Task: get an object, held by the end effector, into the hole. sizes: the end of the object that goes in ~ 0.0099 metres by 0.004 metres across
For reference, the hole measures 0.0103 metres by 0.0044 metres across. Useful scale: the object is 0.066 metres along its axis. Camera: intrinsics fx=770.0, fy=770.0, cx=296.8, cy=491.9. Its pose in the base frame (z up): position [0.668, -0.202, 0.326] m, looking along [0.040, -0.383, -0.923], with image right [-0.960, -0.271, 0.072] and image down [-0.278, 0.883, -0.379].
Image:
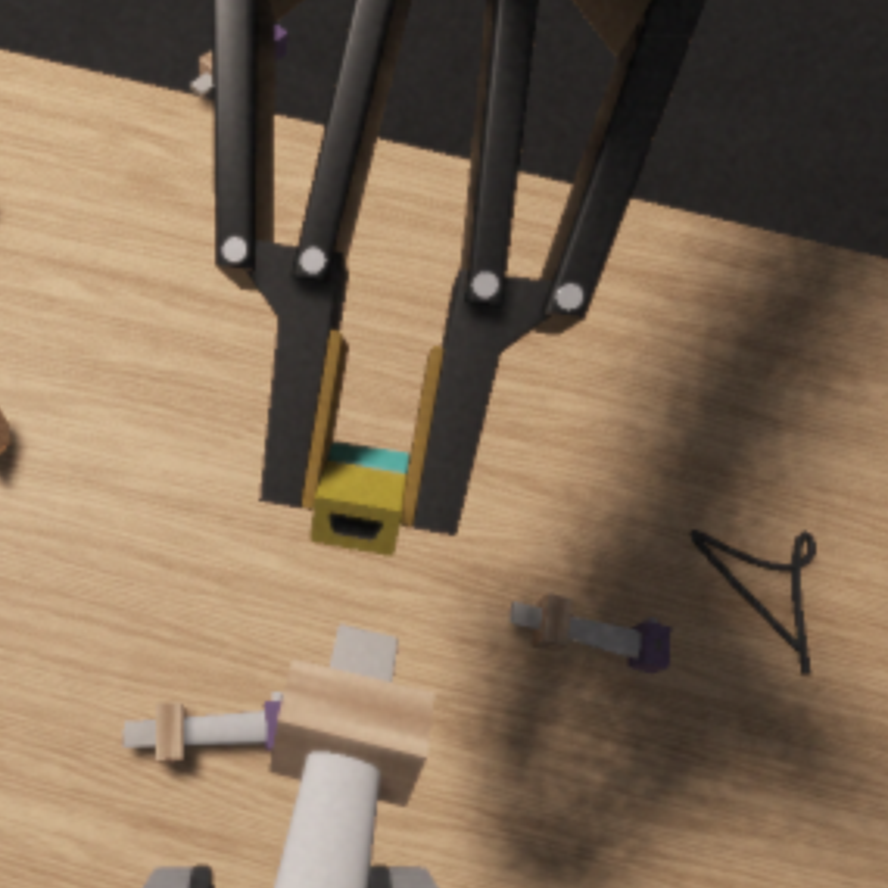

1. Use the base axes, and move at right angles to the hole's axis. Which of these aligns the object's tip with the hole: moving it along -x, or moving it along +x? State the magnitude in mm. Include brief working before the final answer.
Move right ≈ -5.8 mm, along [-0.99, -0.06, 0.09]
Move to the far side ≈ -0.8 mm, along [-0.11, 0.54, -0.83]
x: -5.8 × -0.99 + -0.8 × -0.11 = 5.8 mm
Answer: +x, 5.8 mm
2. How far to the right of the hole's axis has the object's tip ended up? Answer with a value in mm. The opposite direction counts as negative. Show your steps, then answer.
Leading end at (366, 638), hole at (354, 527)
Gap along the axis ≈ 28.5 mm
Pushed straight in, it lands at (383, 536)
Its miss has a component of 30.3 px right
Scale that way ≈ 5.2 px/mm
Offset = 30.3 / 5.2 = 5.8 mm
Answer: 5.8
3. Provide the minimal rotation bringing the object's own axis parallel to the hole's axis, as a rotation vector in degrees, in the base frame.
[7, 0, 0]
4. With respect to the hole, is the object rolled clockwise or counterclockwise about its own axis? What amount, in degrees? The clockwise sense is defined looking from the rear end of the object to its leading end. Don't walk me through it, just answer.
clockwise, 3 degrees
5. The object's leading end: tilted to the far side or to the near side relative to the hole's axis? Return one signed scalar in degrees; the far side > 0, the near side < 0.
-7
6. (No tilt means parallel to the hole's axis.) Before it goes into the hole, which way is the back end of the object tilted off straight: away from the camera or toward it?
The back end is tilted 7° away from the camera.
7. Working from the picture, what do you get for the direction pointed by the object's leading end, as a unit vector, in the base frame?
[0.01, -0.90, -0.43]
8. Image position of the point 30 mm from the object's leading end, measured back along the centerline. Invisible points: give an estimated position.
(335, 811)
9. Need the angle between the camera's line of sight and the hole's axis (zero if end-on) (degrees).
36 degrees
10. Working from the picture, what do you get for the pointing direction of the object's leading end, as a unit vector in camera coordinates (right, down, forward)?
[0.21, -0.63, 0.74]
